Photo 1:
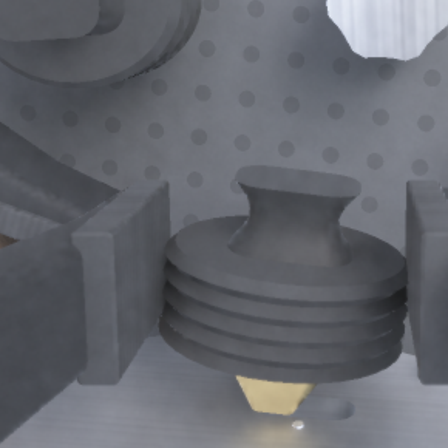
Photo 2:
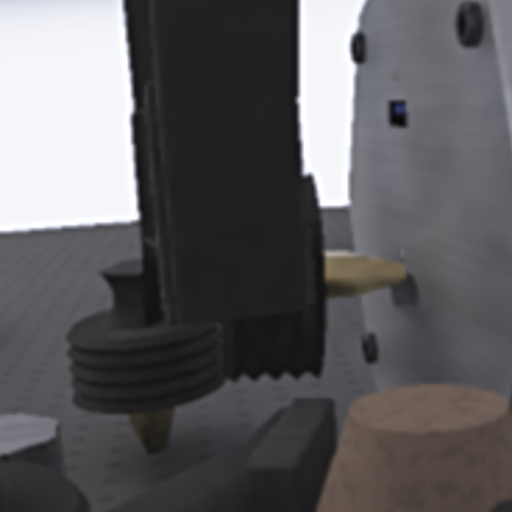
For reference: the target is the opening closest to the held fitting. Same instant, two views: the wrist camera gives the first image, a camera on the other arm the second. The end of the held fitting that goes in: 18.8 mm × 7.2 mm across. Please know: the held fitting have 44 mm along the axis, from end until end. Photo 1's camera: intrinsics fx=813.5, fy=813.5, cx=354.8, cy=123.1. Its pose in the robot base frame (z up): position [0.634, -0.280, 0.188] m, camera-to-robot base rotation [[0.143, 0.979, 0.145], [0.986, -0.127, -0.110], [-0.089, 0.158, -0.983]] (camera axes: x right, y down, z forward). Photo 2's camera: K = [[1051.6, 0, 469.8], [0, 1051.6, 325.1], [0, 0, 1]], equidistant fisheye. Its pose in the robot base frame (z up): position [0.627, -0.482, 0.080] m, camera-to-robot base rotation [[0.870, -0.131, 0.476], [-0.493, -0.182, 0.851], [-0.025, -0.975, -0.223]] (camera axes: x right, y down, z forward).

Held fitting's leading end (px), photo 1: [273, 408]
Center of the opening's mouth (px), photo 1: [304, 406]
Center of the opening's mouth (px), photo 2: [403, 291]
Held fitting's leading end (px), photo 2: [401, 272]
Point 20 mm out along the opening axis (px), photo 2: [294, 302]
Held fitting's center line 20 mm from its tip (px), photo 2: [287, 276]
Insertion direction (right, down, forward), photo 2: [0.94, -0.10, 0.32]
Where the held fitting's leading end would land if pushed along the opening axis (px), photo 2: [410, 271]
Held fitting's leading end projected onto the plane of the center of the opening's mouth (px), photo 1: [272, 416]
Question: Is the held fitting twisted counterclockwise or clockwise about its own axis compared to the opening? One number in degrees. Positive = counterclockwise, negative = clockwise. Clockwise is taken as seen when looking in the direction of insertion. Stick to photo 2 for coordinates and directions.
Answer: +5
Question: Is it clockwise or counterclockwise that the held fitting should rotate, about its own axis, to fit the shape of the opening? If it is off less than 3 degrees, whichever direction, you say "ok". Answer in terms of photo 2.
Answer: Clockwise
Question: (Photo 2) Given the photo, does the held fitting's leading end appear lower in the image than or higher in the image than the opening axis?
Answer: Higher
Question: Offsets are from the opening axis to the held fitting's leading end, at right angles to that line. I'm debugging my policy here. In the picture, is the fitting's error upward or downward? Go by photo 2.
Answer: Upward
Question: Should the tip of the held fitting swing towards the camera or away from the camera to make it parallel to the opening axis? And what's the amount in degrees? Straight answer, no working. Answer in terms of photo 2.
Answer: 5 degrees away
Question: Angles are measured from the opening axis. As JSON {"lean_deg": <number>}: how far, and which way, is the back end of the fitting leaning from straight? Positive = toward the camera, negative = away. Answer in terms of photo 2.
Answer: {"lean_deg": -5}
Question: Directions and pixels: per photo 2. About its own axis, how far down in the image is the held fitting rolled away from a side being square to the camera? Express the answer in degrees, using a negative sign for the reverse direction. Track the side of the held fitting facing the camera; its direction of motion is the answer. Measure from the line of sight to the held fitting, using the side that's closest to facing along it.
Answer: +4
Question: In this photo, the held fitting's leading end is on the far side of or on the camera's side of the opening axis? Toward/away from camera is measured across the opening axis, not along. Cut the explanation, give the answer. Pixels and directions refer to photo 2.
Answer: Camera's side
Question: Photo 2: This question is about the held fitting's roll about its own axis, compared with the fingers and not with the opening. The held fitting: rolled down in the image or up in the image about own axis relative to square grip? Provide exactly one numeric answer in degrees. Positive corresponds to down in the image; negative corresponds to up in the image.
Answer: 0
